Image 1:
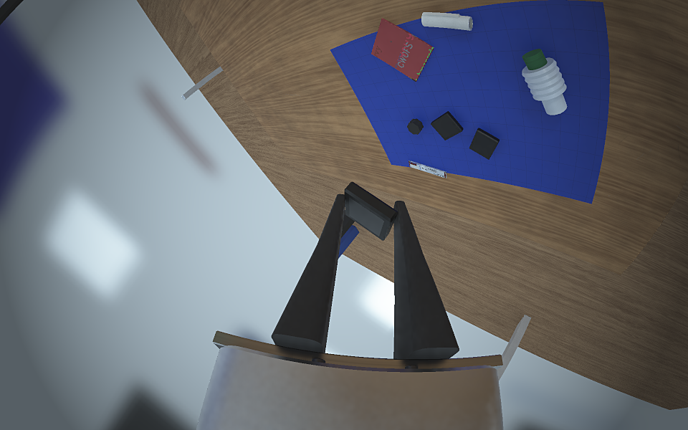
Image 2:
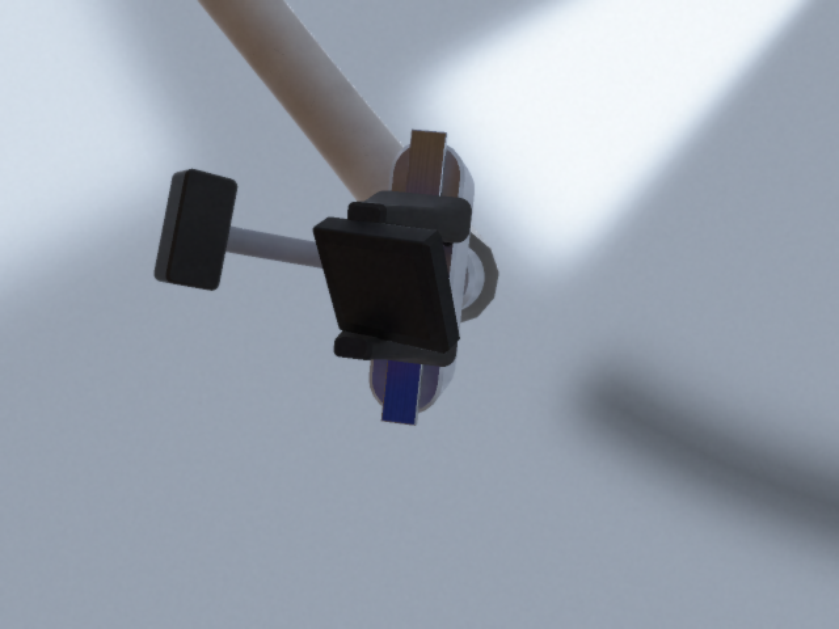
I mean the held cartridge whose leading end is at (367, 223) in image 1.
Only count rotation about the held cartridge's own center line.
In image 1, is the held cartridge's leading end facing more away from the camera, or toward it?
away
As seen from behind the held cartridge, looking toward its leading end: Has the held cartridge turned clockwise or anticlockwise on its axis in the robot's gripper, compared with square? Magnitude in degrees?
31° clockwise
